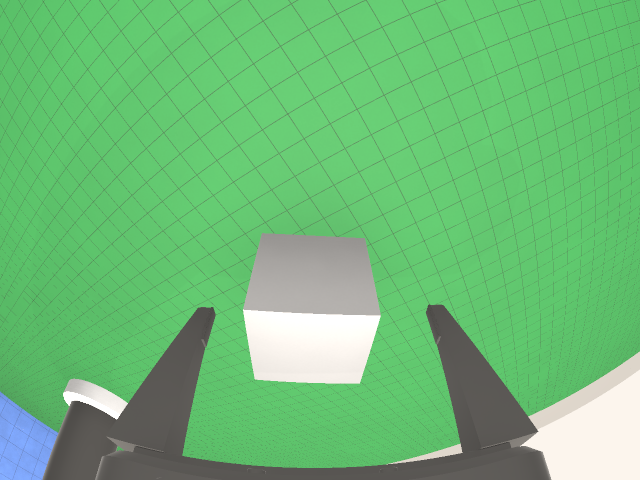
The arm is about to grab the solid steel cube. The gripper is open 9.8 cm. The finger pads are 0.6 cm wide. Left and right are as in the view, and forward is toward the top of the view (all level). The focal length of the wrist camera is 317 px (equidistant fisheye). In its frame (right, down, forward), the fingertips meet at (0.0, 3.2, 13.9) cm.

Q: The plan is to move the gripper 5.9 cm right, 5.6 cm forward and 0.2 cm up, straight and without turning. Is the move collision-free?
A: No.

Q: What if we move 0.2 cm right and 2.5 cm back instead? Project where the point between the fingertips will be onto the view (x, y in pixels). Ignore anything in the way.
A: (323, 345)

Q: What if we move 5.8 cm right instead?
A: (444, 308)

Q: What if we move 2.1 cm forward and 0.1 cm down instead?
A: (320, 276)
